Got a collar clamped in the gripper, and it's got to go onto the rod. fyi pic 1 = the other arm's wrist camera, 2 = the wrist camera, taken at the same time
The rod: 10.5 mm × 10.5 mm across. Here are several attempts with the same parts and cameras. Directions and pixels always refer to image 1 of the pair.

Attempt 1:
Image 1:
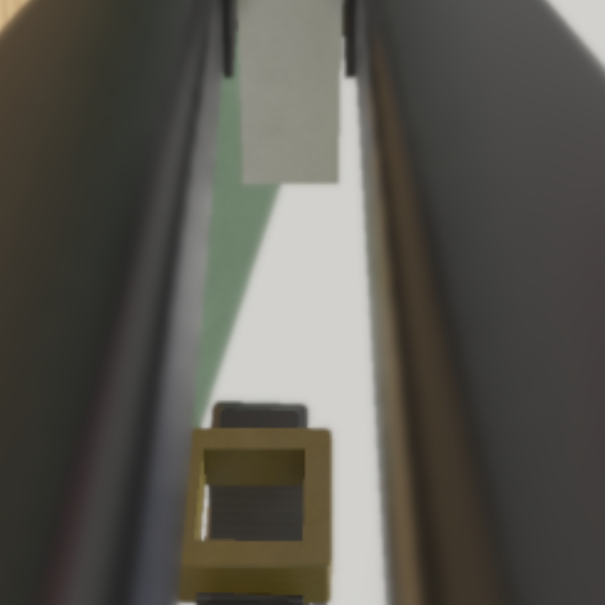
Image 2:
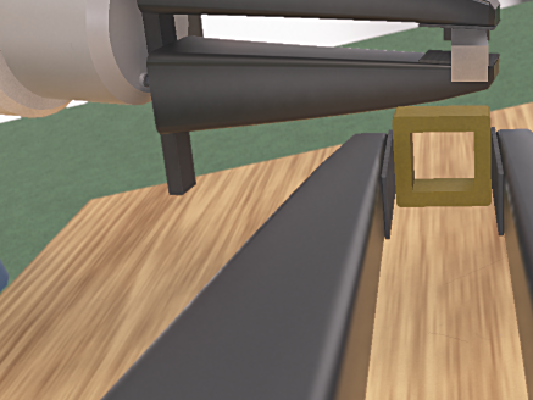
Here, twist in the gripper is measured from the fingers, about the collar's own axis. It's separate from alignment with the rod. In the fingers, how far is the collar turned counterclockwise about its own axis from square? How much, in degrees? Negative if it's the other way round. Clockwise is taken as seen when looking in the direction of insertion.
0
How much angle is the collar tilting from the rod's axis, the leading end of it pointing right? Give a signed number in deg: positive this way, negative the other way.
-2
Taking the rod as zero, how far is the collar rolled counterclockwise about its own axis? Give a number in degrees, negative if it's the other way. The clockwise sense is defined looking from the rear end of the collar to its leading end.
1
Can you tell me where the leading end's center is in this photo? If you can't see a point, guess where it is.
[251, 493]
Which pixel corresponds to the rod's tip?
[291, 151]

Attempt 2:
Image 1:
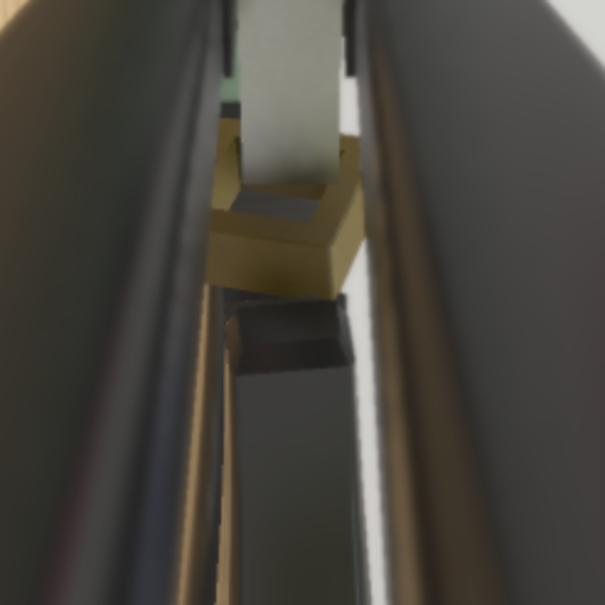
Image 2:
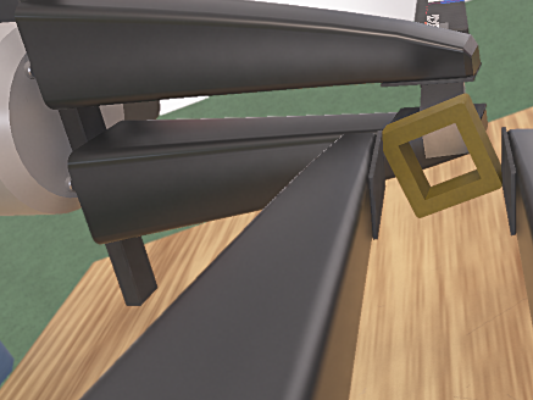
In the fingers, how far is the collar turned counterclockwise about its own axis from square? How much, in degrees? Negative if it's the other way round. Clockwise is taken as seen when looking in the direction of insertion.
23
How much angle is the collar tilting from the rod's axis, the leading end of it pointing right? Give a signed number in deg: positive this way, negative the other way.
-4
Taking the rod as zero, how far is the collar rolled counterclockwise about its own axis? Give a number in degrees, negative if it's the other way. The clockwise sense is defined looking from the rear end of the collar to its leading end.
18
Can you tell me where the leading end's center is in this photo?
[270, 177]
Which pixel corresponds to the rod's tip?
[291, 151]

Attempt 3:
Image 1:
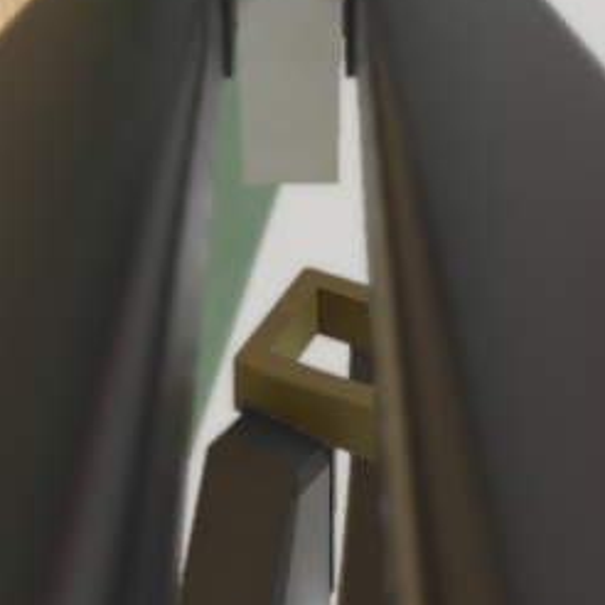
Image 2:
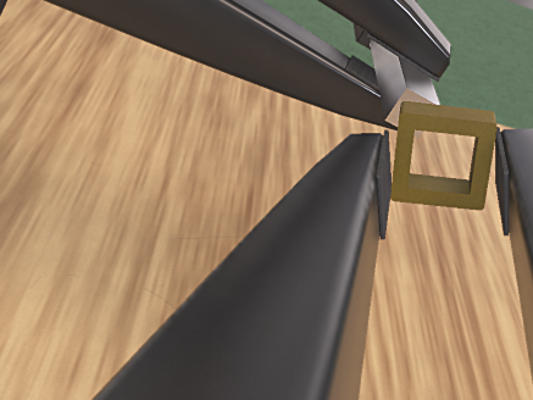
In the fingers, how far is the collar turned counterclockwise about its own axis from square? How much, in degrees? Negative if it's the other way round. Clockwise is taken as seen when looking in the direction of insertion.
-9
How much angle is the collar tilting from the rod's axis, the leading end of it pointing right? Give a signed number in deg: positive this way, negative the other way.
0
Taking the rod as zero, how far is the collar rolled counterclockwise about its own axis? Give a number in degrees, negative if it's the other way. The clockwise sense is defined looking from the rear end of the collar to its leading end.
26
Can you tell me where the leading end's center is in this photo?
[343, 334]
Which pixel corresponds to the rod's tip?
[291, 151]

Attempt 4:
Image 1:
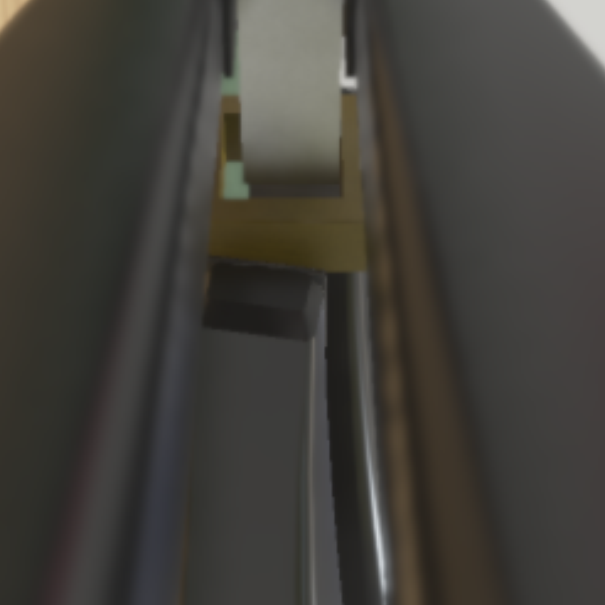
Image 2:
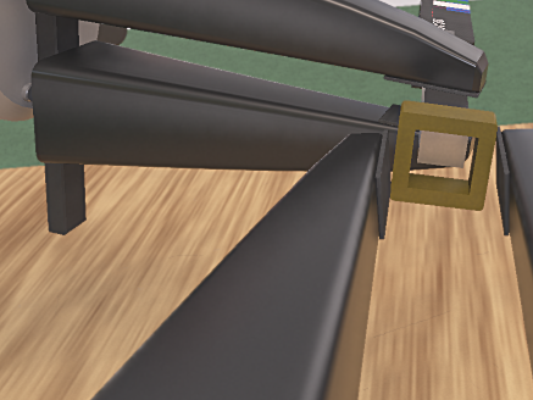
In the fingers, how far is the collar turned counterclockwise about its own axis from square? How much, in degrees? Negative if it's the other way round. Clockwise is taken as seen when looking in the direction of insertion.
-10
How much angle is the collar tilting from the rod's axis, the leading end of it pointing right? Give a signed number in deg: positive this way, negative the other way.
0
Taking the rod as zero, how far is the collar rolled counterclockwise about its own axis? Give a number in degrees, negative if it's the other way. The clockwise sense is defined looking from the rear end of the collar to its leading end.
0
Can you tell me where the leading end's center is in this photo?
[281, 154]
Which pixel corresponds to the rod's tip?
[291, 151]

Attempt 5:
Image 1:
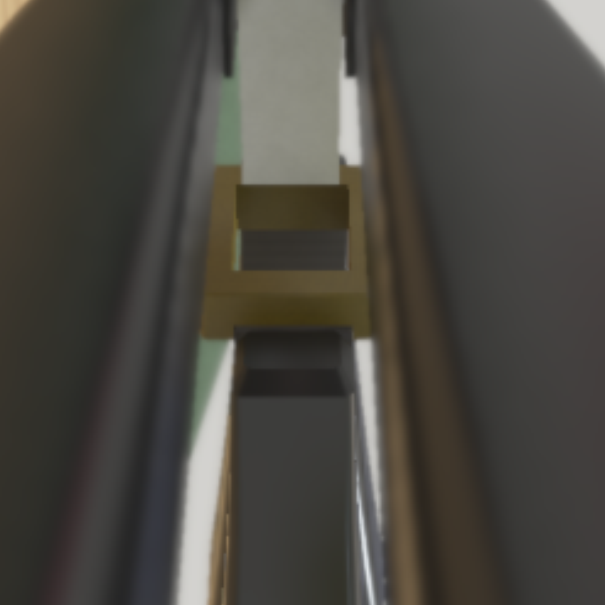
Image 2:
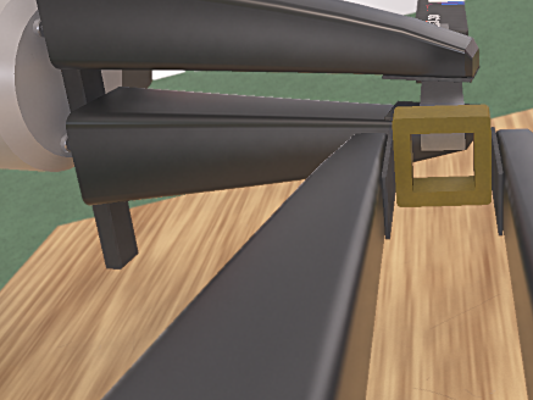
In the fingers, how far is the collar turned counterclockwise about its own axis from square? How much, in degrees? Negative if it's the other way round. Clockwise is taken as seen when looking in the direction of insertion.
0
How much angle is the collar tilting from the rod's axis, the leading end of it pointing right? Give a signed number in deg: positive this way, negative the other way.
0
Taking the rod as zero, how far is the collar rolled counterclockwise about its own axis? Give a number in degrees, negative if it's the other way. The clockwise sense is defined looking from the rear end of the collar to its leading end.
0
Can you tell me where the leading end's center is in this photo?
[291, 225]
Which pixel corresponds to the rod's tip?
[291, 151]
